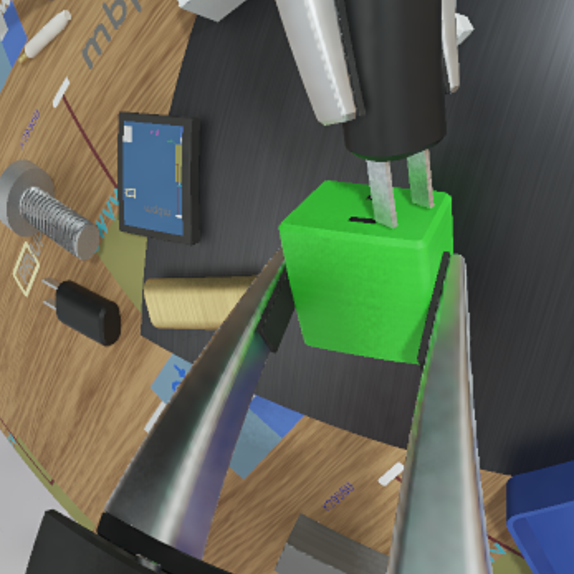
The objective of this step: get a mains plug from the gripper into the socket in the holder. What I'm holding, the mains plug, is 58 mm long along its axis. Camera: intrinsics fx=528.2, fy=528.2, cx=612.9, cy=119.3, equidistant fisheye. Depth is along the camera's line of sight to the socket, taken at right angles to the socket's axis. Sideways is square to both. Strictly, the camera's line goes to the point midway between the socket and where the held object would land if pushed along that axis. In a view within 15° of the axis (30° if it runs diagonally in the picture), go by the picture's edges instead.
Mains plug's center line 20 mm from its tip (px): (396, 135)
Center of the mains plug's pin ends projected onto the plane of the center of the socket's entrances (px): (405, 220)
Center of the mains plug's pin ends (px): (405, 214)
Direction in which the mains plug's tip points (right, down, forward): [-0.03, 0.96, 0.28]
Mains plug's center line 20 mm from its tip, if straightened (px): (401, 135)
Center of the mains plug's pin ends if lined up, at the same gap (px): (371, 203)

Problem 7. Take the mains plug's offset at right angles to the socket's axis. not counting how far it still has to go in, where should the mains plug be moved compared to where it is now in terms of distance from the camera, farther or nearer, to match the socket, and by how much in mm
farther, 7.8 mm

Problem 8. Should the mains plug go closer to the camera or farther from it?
Farther
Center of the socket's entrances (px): (371, 208)
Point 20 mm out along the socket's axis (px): (366, 133)

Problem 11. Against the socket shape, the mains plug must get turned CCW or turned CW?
CCW

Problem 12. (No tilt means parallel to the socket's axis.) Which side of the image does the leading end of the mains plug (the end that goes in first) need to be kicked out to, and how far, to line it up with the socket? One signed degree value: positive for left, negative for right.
3°

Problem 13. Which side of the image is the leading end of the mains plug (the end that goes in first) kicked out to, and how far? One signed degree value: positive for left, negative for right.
-3°

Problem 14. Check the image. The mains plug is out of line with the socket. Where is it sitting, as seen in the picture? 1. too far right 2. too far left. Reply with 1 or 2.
1

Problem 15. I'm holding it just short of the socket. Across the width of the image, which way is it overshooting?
To the right.
